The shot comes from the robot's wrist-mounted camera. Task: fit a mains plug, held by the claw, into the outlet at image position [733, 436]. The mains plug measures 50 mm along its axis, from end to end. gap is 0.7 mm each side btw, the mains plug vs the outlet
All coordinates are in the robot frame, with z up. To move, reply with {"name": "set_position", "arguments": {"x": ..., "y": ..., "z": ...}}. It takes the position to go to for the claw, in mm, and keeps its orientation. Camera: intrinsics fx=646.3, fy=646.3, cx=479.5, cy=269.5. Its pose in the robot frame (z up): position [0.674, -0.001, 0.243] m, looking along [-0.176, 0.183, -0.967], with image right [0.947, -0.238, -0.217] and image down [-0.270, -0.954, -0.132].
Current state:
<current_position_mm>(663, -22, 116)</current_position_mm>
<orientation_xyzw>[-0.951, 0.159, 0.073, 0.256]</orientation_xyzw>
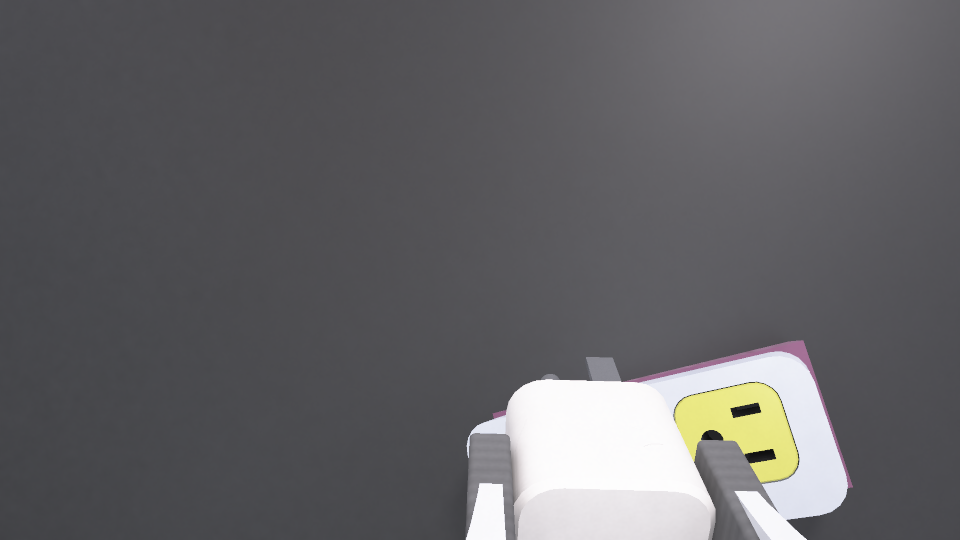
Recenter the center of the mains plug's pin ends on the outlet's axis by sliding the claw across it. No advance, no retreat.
{"name": "set_position", "arguments": {"x": 689, "y": -48, "z": 122}}

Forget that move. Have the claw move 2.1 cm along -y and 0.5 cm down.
{"name": "set_position", "arguments": {"x": 663, "y": -43, "z": 111}}
